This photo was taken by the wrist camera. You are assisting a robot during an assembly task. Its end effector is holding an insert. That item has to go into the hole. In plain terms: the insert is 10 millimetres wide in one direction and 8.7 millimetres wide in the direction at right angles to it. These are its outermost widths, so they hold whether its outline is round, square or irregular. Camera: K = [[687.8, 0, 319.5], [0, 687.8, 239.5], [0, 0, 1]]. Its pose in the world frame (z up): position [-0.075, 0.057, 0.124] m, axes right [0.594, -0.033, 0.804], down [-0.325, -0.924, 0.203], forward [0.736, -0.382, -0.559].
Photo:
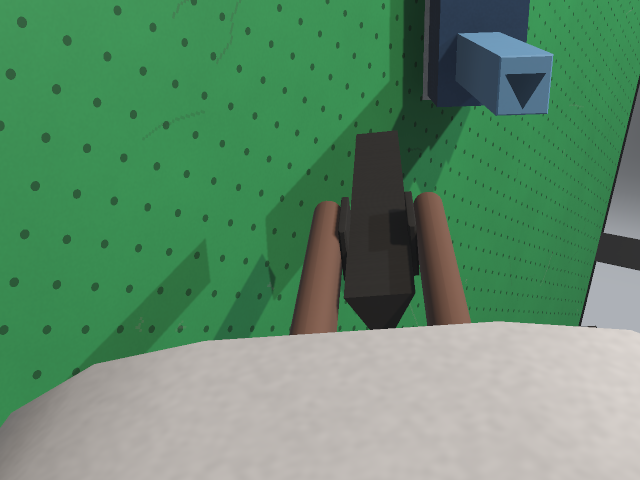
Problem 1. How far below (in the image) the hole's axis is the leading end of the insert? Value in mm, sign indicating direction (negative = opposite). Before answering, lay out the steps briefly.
Tip at [377, 143], hole at [524, 85]
Gap along the axis ≈ 16.4 mm
Pushed straight in, it lands at [372, 128]
Its miss has a component of 42.2 px down in the image
Scale that way ≈ 3.79 px/mm
Offset = 42.2 / 3.79 = 11.1 mm
=> 11.1

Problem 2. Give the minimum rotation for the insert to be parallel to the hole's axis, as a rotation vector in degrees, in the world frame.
[-2, 5, -2]

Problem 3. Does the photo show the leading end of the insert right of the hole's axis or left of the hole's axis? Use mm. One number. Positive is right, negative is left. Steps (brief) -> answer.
Tip at [377, 143], hole at [524, 85]
Gap along the axis ≈ 16.4 mm
Pushed straight in, it lands at [372, 128]
Its miss has a component of 149.1 px left
Scale that way ≈ 3.78 px/mm
Offset = 149.1 / 3.78 = 39.4 mm
=> -39.4

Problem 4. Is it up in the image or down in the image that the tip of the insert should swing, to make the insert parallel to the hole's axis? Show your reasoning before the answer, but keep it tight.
Tip at [377, 143]
50 mm back along its center line: [379, 227]
If it were straight, that would be at [402, 214]
The difference has a component of 13.1 px down in the image
At about 5.25 px/mm, that's 13.1 / 5.25 = 2.5 mm
Its tail end leans asin(2.5 / 50) = 3° that way, so its tip points up in the image
=> Down

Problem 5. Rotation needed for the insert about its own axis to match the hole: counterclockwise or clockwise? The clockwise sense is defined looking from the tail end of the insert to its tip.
Clockwise

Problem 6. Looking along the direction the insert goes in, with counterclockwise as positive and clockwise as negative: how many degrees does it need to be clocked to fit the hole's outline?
-5°

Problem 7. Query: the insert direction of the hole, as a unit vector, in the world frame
[0.80, 0.00, -0.60]

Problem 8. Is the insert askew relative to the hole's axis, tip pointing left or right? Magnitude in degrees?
Right, 5°
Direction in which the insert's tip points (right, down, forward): [0.07, -0.43, 0.90]
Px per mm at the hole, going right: 3.8
